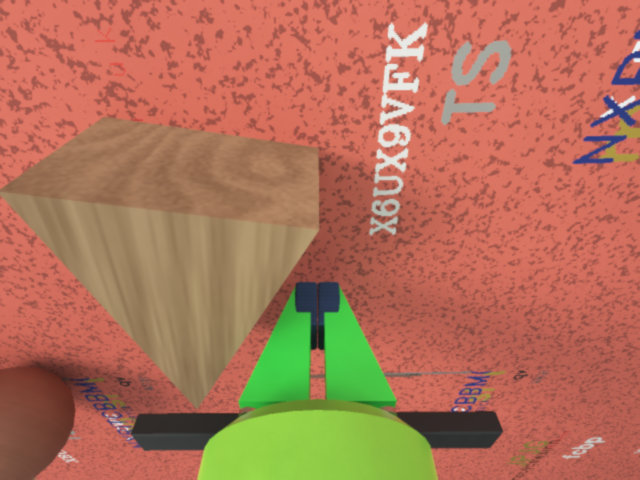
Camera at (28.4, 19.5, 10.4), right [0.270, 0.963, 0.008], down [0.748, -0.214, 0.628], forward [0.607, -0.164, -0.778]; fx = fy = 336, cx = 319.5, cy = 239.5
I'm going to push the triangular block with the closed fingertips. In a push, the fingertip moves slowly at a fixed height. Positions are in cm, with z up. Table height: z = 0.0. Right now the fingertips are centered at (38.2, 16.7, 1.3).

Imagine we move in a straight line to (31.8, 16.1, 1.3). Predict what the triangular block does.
It slides, and turns counterclockwise by about 35° (seen from above).
